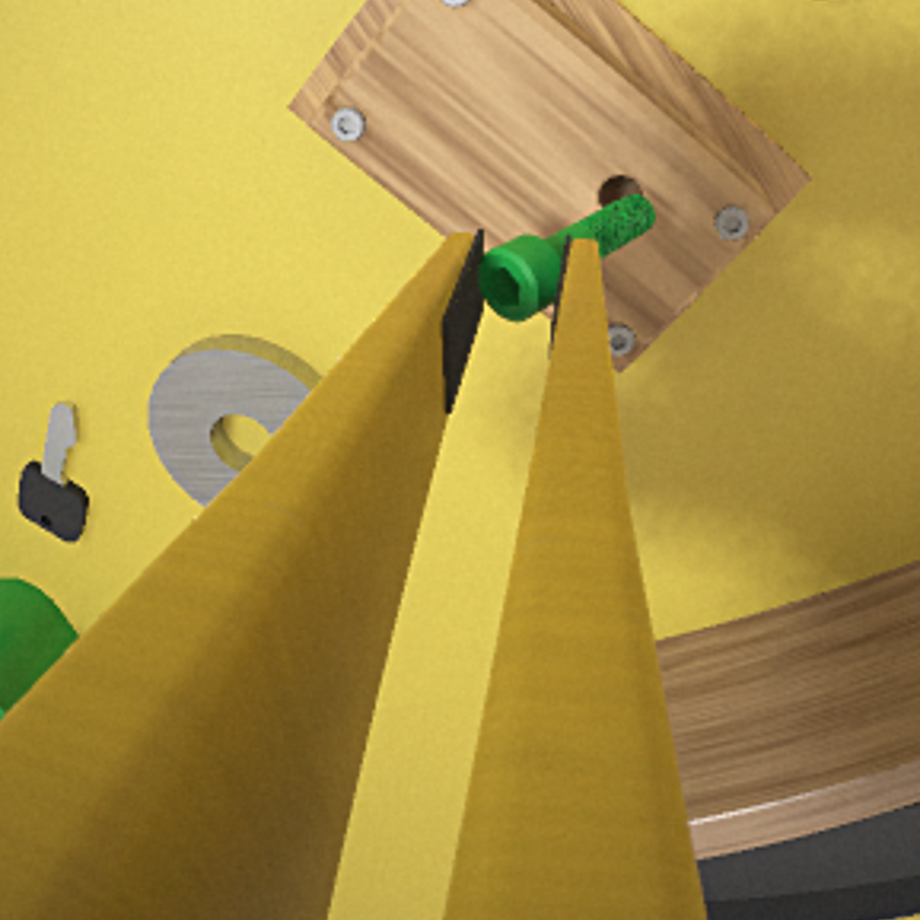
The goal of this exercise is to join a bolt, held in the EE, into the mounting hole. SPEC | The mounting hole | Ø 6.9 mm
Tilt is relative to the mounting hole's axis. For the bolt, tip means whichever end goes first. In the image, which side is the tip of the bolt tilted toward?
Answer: Right
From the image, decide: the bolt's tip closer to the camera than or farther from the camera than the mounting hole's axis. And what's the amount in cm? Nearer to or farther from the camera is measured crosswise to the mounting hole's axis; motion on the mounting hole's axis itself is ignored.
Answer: 0.0 cm
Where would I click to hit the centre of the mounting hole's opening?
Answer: [620, 197]
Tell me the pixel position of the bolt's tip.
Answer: [638, 213]
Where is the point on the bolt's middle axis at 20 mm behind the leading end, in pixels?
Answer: [555, 259]
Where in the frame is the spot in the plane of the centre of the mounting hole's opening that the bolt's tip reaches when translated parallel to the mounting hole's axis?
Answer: [636, 195]
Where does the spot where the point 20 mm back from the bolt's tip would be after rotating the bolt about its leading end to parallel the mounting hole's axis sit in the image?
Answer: [646, 265]
